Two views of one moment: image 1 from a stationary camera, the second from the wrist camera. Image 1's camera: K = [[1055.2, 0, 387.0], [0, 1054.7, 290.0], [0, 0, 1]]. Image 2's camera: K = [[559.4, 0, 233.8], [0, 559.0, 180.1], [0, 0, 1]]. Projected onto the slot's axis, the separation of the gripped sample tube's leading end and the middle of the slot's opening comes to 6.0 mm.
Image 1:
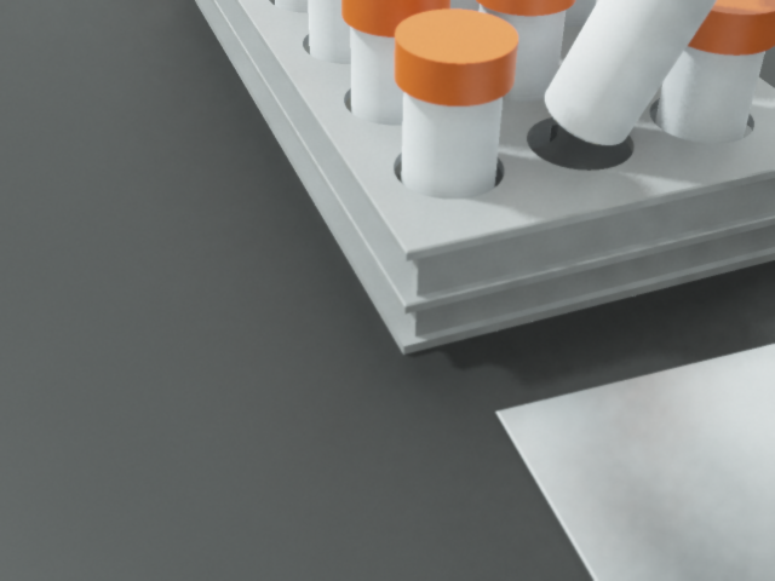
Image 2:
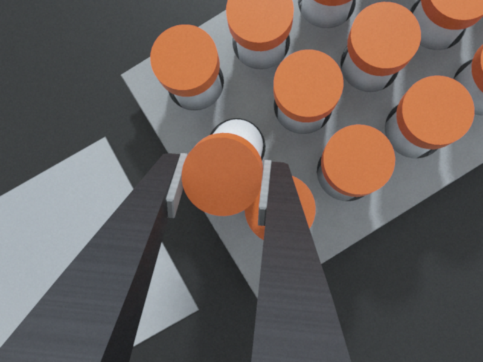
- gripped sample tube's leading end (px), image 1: (584, 117)
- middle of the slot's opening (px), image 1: (580, 141)
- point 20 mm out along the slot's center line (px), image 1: (591, 64)
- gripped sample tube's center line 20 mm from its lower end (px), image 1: (627, 48)
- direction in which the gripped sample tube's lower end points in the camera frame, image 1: [-0.35, 0.66, 0.66]
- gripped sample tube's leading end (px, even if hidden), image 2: (237, 144)
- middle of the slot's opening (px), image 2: (236, 146)
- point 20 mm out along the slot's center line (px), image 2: (233, 137)
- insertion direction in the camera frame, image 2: [0.06, 0.12, 0.99]
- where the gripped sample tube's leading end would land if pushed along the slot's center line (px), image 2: (238, 147)
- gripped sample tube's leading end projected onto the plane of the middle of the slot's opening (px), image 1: (580, 139)

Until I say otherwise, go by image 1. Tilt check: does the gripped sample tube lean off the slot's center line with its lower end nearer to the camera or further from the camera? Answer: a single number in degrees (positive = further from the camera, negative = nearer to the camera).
+1

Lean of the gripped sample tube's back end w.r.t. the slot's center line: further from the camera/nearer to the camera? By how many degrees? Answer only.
nearer, 1°

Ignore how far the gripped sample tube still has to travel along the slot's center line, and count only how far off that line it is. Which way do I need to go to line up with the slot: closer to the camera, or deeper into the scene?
Closer to the camera.

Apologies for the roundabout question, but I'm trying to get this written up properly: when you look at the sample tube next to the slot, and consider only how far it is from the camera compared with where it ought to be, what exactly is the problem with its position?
It's too far from the camera

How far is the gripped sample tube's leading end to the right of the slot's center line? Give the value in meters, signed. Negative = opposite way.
+0.0001

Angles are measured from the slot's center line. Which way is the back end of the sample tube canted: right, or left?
It's canted right.

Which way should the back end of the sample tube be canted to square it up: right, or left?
It should be canted left.
